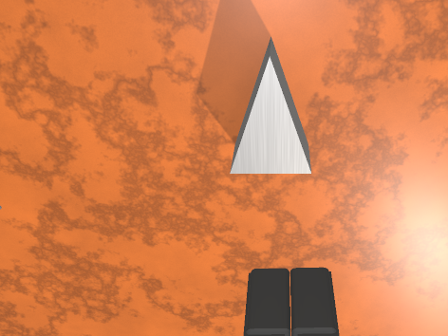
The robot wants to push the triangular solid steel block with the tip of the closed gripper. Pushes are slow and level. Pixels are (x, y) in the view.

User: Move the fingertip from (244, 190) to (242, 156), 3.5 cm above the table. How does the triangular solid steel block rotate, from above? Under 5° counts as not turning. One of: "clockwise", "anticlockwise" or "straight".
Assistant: clockwise
